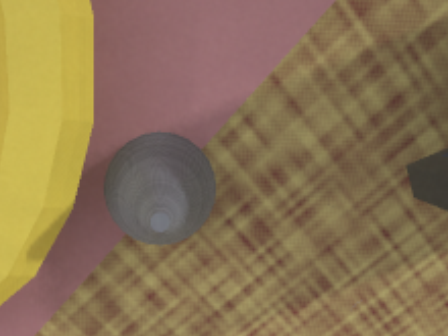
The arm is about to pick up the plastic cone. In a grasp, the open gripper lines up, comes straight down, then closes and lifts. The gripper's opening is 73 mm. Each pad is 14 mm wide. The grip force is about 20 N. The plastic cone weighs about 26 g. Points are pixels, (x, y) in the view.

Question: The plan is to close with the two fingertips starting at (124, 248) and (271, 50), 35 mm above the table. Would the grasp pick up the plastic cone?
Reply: Yes.
